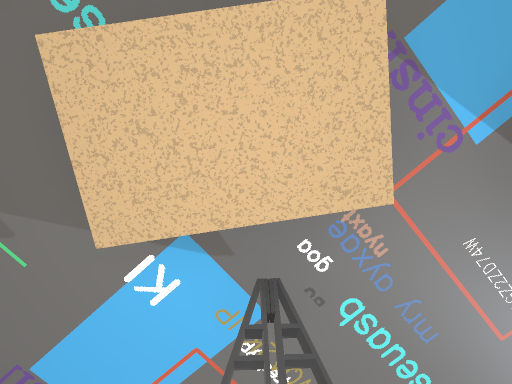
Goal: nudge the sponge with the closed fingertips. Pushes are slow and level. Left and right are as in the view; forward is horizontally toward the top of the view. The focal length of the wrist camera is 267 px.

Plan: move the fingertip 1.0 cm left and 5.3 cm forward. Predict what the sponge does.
It slides along with almost no turn.
